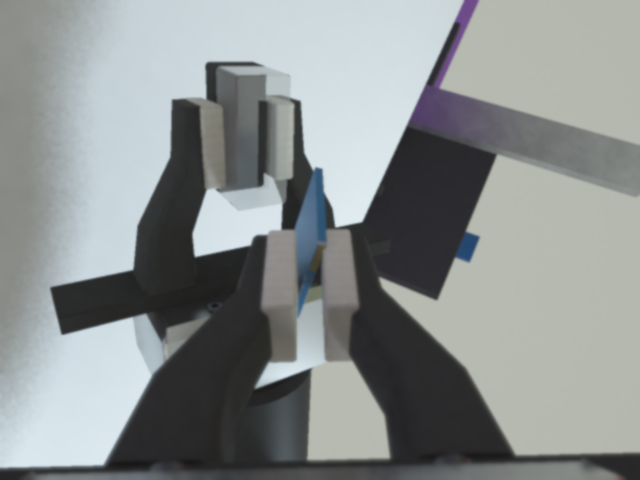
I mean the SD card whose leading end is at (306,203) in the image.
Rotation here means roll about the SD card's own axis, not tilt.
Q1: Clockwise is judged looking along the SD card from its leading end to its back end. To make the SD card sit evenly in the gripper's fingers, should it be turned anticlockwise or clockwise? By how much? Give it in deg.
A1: clockwise, 16°
